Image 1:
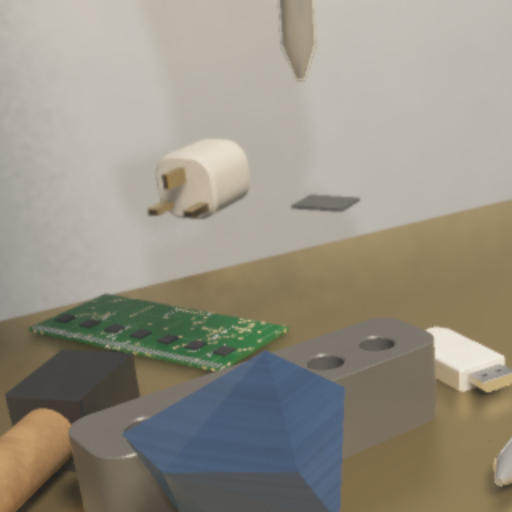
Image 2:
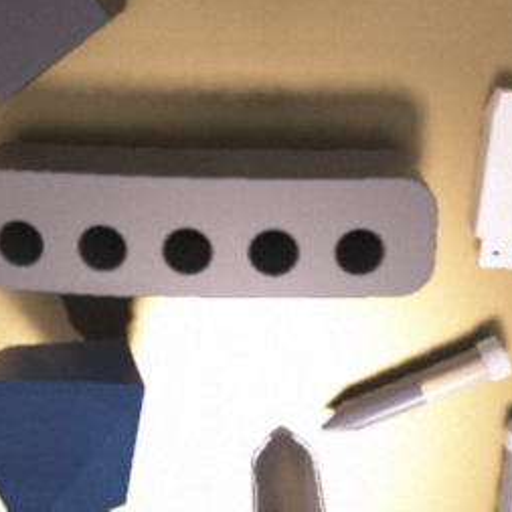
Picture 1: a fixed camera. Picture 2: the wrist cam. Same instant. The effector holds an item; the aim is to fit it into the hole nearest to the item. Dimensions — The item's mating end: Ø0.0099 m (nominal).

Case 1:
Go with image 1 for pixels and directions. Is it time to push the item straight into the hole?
Yes. It's lined up and straight, so push it straight in.
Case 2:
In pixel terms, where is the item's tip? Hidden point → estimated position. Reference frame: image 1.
[300, 81]
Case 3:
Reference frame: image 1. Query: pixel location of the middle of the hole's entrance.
[325, 361]
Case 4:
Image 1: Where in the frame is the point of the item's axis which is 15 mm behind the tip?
[297, 22]
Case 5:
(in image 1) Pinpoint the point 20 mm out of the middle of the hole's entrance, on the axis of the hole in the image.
[320, 300]
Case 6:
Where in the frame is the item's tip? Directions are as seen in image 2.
[281, 431]
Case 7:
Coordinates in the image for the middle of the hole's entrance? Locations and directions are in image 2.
[273, 252]
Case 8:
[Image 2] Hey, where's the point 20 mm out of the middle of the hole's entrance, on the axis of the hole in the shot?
[274, 283]
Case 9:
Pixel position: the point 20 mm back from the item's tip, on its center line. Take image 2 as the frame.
[288, 506]
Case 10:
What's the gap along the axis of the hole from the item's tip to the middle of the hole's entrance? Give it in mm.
83.4 mm
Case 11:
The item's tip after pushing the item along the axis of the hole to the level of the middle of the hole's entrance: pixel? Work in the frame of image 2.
[273, 250]
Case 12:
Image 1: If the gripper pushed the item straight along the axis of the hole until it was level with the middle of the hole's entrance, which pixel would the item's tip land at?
[324, 361]
